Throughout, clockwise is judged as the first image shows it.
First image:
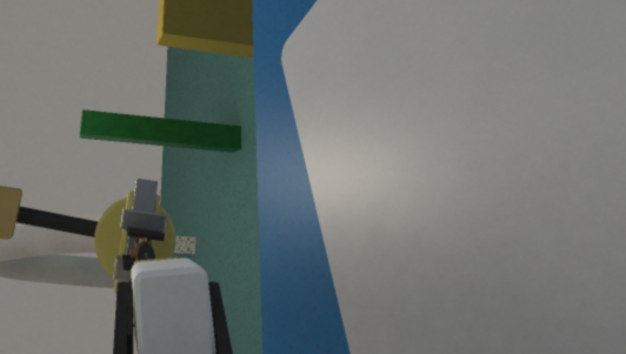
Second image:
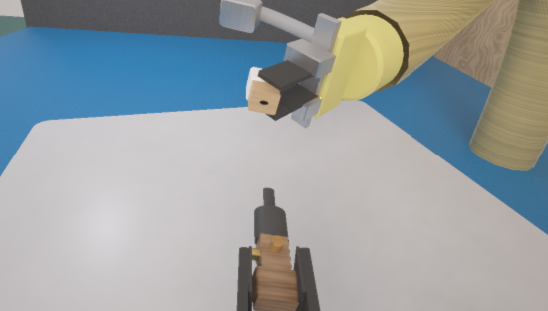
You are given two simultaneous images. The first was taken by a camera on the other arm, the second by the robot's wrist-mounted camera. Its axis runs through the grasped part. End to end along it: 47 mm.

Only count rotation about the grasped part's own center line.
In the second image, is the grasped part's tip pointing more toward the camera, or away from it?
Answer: away

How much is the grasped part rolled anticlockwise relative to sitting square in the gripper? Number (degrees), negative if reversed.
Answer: +12
